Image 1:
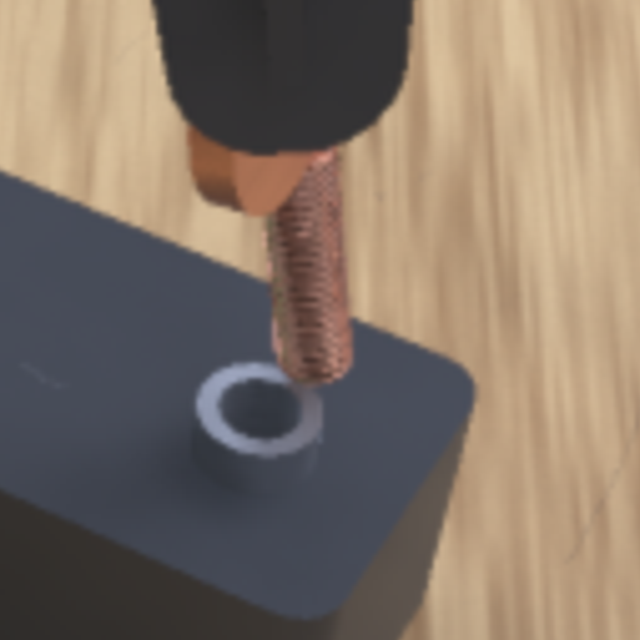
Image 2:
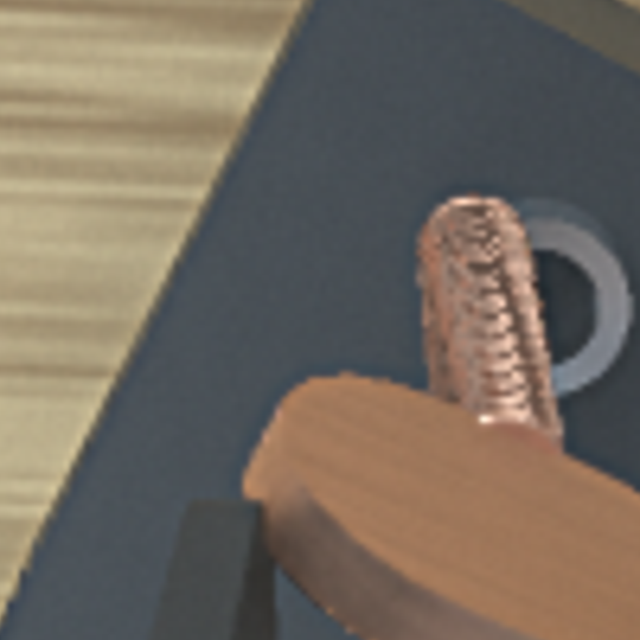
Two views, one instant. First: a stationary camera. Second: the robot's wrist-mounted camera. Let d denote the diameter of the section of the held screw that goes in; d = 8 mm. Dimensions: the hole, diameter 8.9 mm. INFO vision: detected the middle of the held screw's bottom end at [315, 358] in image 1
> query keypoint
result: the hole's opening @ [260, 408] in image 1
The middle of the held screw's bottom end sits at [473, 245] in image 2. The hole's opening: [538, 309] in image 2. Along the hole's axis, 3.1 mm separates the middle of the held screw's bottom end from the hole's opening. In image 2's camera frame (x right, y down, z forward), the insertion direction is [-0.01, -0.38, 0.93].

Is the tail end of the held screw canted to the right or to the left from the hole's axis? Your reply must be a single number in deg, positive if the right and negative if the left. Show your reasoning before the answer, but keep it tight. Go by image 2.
Tip at [473, 245]
30 mm back along its center line: [500, 459]
If it were straight, that would be at [471, 369]
The difference has a component of 28.6 px to the right
At about 16.5 px/mm, that's 28.6 / 16.5 = 1.7 mm
Its tail end leans asin(1.7 / 30) = 3° that way, so its tip points to the left
=> 3

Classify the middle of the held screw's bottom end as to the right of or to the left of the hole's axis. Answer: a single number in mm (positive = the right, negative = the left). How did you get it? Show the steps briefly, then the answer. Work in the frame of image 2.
Tip at [473, 245], hole at [538, 309]
Gap along the axis ≈ 3.1 mm
Pushed straight in, it lands at [473, 234]
Its miss has a component of 64.3 px to the left
Scale that way ≈ 13.99 px/mm
Offset = 64.3 / 13.99 = 4.6 mm
=> -4.6

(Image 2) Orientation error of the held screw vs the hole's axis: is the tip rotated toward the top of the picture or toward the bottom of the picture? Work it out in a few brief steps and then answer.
Tip at [473, 245]
30 mm back along its center line: [500, 459]
If it were straight, that would be at [471, 369]
The difference has a component of 93.3 px toward the bottom of the picture
At about 15.77 px/mm, that's 93.3 / 15.77 = 5.9 mm
Its tail end leans asin(5.9 / 30) = 11° that way, so its tip points toward the top of the picture
=> up

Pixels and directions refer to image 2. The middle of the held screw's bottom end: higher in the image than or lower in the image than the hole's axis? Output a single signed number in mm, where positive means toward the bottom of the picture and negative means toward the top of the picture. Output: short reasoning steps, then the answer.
Tip at [473, 245], hole at [538, 309]
Gap along the axis ≈ 3.1 mm
Pushed straight in, it lands at [473, 234]
Its miss has a component of 74.7 px toward the top of the picture
Scale that way ≈ 13.64 px/mm
Offset = 74.7 / 13.64 = 5.5 mm
=> -5.5
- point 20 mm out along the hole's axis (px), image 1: [286, 266]
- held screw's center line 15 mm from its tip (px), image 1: [306, 258]
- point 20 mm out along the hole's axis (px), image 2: [543, 391]
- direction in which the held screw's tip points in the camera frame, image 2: [-0.07, -0.55, 0.83]
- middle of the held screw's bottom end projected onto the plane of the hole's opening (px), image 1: [310, 380]

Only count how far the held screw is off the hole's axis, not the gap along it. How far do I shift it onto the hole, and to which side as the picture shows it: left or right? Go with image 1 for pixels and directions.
4.6 mm to the left

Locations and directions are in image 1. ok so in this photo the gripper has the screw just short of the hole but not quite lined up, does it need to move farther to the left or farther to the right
farther to the left
